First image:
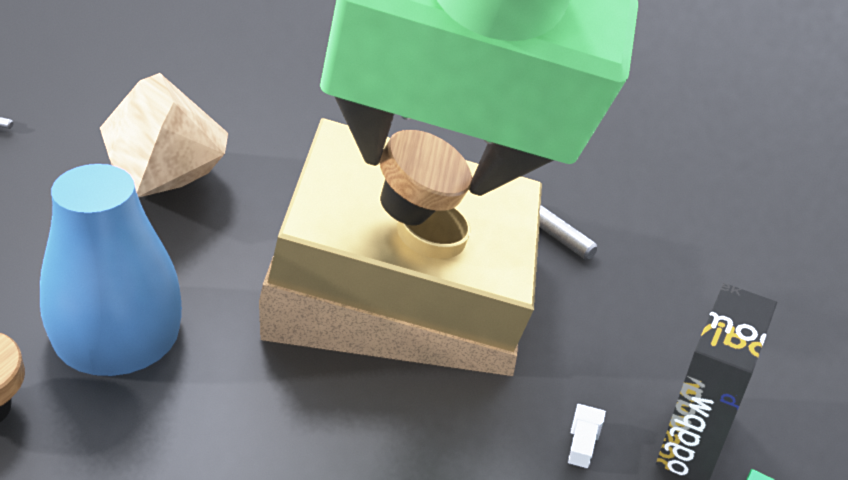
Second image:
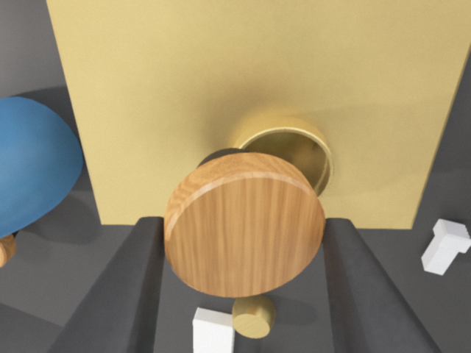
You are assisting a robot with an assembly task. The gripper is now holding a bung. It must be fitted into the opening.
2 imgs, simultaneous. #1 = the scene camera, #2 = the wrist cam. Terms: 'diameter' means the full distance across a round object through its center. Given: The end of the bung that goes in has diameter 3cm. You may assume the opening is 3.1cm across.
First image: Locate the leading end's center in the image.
[403, 206]
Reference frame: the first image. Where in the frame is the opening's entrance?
[436, 221]
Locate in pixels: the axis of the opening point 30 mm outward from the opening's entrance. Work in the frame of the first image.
[453, 171]
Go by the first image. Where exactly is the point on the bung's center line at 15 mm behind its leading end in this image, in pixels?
[417, 183]
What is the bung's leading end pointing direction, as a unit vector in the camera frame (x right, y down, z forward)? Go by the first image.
[-0.44, 0.66, 0.61]
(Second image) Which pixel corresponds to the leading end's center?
[229, 181]
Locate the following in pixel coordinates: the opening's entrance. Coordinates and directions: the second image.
[281, 174]
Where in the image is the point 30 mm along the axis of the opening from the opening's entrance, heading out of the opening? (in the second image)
[290, 238]
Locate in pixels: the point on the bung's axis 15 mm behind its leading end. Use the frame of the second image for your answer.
[238, 209]
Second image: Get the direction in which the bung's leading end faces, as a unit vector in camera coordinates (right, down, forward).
[-0.17, -0.54, 0.83]
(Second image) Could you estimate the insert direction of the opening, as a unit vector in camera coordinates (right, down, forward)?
[0.02, -0.56, 0.83]
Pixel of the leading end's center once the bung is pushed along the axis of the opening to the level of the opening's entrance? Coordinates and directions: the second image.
[230, 175]
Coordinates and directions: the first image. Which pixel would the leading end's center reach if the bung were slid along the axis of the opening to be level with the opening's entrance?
[401, 211]
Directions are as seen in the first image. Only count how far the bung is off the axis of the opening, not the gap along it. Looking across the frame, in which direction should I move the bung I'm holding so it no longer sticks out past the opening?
To the right.
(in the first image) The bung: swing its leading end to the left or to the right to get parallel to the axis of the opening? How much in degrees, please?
11° right
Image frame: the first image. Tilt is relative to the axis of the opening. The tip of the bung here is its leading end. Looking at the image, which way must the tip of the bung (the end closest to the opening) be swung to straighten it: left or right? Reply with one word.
right
